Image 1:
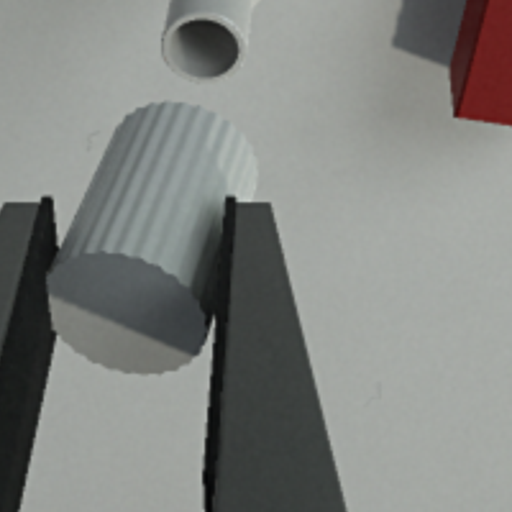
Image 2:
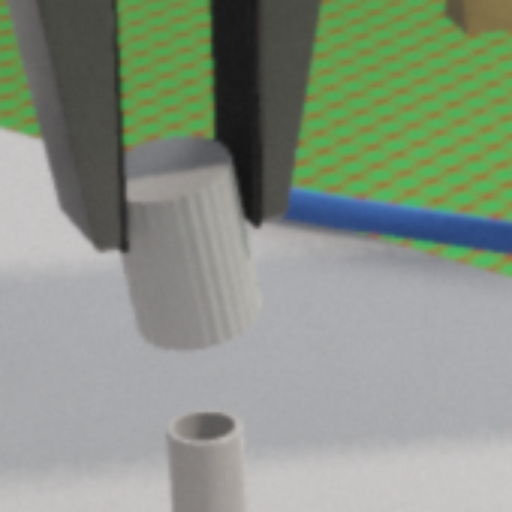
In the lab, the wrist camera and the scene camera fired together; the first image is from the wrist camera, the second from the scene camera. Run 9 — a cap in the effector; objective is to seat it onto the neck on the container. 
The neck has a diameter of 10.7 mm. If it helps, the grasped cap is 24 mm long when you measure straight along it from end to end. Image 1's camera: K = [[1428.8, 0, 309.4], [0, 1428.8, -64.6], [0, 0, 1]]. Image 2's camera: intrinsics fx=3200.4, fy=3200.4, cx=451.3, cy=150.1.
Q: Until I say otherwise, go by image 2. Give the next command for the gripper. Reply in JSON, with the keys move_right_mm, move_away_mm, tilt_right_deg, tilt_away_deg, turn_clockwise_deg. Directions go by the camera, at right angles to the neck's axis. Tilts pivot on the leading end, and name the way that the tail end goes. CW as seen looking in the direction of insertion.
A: {"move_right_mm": -0.4, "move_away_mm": 3.0, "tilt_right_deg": 8, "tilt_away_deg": 6, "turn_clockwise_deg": 0}
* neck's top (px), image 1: x=203, y=49
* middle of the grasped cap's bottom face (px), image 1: x=184, y=161
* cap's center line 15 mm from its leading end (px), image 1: x=147, y=254
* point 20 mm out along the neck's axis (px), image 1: x=187, y=148
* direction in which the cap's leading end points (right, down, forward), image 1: [0.19, -0.53, 0.83]
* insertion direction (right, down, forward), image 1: [0.03, -0.48, 0.87]
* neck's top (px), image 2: x=204, y=426
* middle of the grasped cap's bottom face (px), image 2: x=199, y=315
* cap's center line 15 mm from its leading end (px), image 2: x=178, y=222
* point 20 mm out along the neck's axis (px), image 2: x=195, y=297
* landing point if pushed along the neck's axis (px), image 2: x=207, y=436
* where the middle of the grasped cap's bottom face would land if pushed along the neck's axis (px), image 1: x=199, y=68
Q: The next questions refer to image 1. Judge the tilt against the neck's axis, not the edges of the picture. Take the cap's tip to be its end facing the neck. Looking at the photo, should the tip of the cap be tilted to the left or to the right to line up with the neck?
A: To the left.
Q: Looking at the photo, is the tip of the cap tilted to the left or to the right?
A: To the right.
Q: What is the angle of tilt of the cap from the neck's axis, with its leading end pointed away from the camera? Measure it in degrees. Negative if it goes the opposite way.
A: -5
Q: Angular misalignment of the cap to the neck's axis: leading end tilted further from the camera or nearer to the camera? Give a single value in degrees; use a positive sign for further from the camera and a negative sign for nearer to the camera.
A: -5
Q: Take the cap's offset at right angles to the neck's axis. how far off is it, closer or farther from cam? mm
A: farther, 3.0 mm
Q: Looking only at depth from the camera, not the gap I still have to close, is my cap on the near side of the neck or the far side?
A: It's on the far side.
